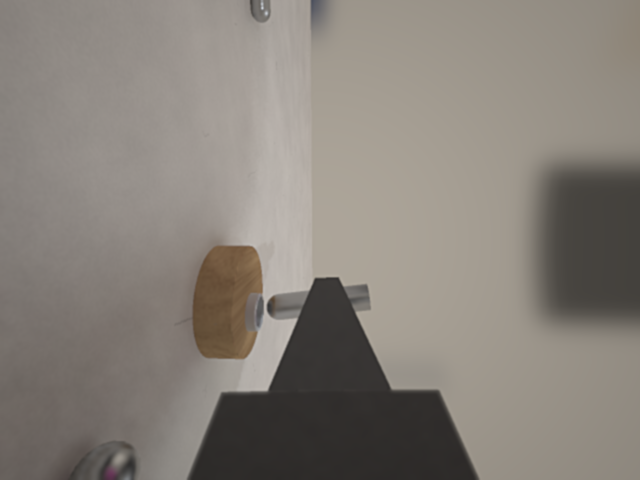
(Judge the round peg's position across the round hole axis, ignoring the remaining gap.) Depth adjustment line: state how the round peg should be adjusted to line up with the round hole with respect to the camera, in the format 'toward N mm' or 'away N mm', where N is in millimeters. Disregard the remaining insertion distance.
toward 4.2 mm

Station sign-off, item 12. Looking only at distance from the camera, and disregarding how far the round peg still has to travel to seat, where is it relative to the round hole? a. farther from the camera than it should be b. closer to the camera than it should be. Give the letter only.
a

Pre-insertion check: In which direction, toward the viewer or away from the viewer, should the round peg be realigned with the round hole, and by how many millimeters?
Toward the viewer, 4.2 mm

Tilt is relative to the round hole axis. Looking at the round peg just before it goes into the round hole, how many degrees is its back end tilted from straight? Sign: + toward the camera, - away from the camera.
+3°

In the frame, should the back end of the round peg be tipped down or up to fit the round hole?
down

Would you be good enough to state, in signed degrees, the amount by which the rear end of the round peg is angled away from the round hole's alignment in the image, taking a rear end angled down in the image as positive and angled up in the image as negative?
-7°

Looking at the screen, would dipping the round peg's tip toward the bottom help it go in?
No

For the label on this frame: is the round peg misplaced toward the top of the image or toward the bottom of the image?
Top
